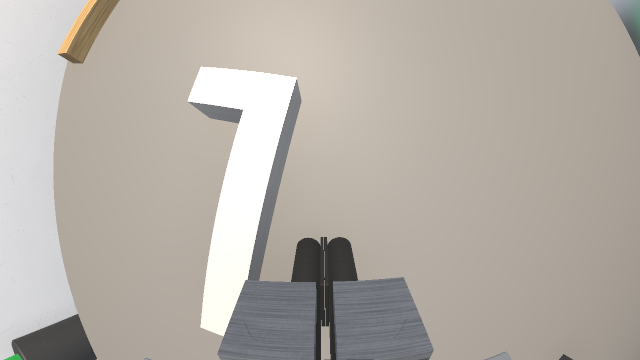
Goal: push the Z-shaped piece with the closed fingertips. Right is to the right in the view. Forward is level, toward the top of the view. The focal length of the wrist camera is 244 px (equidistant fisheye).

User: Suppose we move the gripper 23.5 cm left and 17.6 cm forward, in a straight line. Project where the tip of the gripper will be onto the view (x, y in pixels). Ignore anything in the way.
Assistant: (76, 31)

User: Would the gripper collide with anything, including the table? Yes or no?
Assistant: Yes
